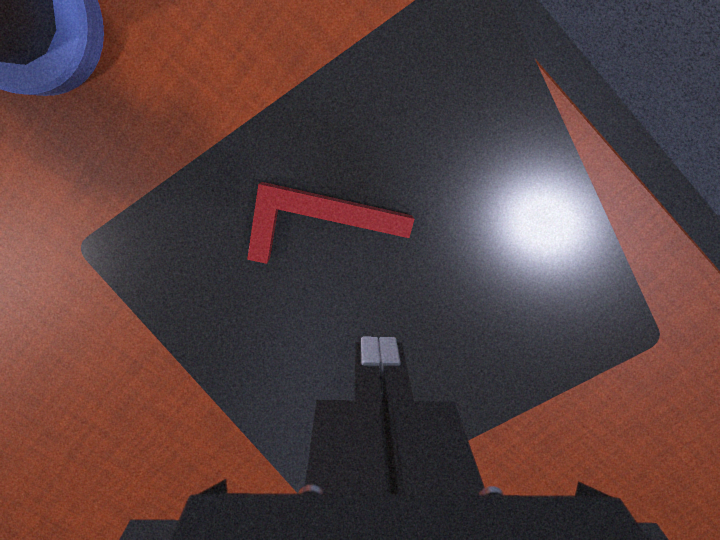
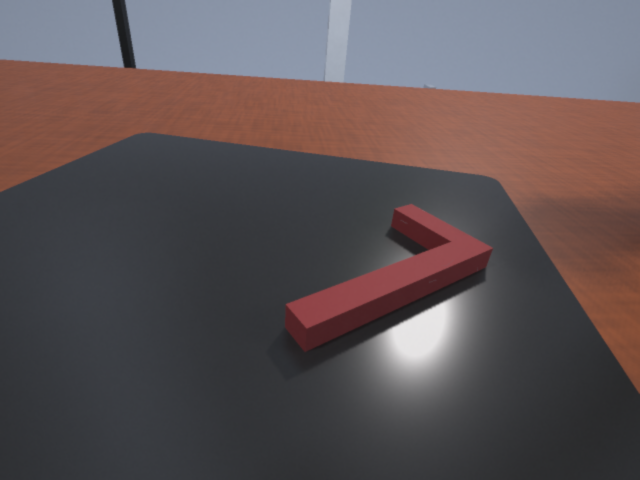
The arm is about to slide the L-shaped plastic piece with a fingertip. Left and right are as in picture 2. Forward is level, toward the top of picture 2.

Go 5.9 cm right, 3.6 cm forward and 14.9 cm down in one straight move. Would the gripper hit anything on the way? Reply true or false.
false
